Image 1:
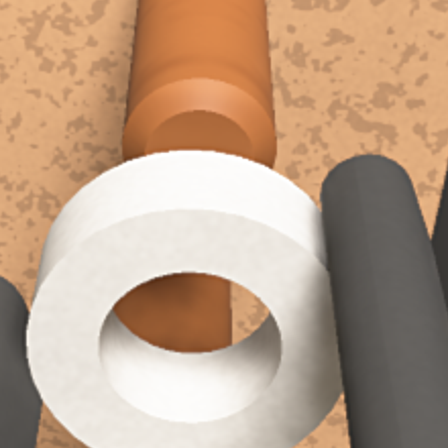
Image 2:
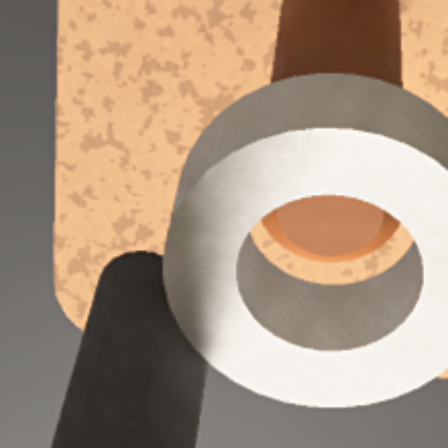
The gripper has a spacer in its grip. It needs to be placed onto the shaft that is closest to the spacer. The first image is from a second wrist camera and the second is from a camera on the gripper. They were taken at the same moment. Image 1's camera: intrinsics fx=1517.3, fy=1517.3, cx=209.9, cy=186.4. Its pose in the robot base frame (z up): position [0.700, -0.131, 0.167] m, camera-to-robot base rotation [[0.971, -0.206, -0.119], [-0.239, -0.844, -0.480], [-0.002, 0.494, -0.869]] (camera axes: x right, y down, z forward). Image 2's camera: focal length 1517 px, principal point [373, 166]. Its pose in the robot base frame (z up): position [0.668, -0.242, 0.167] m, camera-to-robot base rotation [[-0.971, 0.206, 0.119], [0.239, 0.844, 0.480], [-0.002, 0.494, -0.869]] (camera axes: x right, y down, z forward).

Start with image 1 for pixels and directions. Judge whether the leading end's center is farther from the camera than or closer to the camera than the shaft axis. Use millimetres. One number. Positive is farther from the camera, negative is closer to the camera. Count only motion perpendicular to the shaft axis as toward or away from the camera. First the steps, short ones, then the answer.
Image 1: leading end at [191, 283], shaft at [199, 159]
Image 2: leading end at [333, 211], shaft at [330, 211]
Let g be the gap along the axis, d the offset away from image 1's camera, and s the offset to the right in image 1
s ≈ -0.4 mm
In image 1 it looks 8.9 mm out along the axis: 0.48 g + 0.88 d = 8.9
In image 2 it looks 0.0 mm out along the axis: 0.52 g - 0.85 d + 0.03 s = 0.0
Solving: g = 8.8 mm, d = 5.3 mm
Final answer: 5.3
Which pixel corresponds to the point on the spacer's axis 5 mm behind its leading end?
[190, 323]
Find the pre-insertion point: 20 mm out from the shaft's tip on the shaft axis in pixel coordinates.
[196, 310]
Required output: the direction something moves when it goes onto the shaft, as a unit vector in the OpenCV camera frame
[0.00, -0.49, 0.87]
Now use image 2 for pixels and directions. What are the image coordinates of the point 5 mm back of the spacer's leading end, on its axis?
[331, 250]
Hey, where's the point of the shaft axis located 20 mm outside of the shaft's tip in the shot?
[322, 369]
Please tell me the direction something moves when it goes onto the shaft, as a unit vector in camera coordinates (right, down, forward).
[0.00, -0.49, 0.87]
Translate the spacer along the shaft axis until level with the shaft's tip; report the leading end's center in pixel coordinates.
[335, 150]
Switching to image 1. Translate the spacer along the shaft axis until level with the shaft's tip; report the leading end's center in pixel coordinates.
[193, 220]
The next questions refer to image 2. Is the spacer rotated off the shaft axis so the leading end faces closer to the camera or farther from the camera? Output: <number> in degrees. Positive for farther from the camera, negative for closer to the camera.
0
